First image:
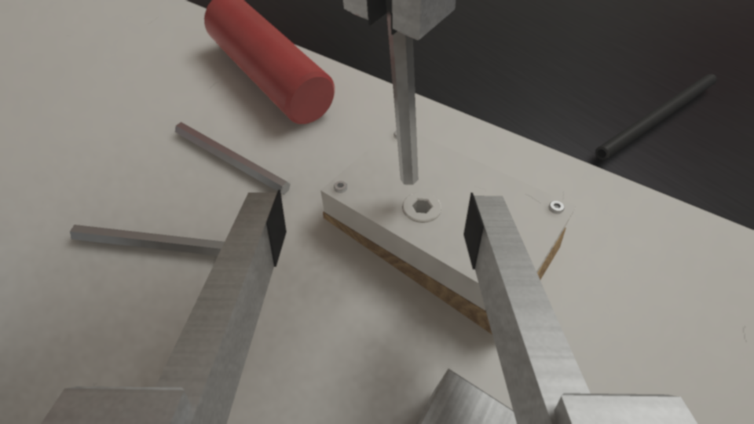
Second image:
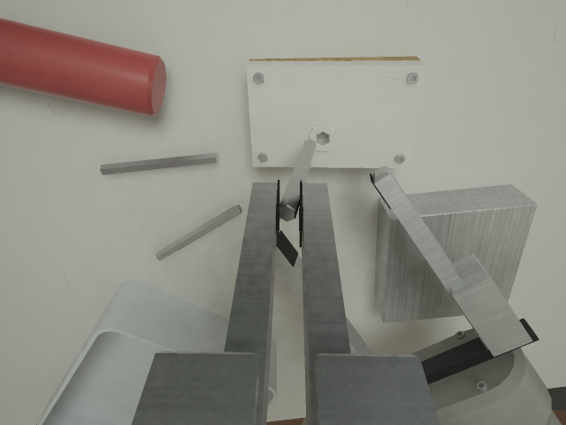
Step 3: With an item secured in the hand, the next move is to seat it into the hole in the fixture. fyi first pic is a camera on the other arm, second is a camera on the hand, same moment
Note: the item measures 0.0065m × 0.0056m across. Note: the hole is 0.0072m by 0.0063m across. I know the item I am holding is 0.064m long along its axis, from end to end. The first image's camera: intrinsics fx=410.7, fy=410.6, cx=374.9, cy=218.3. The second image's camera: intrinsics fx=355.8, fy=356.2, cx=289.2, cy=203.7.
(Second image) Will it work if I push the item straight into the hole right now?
No. Swing the item's tail end 6.6° to the right, pivoting on its tip. Move the item 0.62 cm to the right and 0.09 cm further from the camera. Then push it straight in.
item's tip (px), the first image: x=409, y=180
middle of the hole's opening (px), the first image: x=421, y=205
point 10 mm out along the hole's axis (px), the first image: x=423, y=186
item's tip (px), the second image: x=310, y=144
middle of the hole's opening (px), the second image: x=322, y=139
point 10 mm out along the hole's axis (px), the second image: x=323, y=146
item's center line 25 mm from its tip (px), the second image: x=303, y=165
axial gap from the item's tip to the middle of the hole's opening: 0.88 cm
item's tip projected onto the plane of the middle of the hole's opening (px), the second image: x=310, y=138
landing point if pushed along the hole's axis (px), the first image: x=408, y=197
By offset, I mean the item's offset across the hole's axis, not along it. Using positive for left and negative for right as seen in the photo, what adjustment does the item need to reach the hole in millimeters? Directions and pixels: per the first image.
-5.2 mm
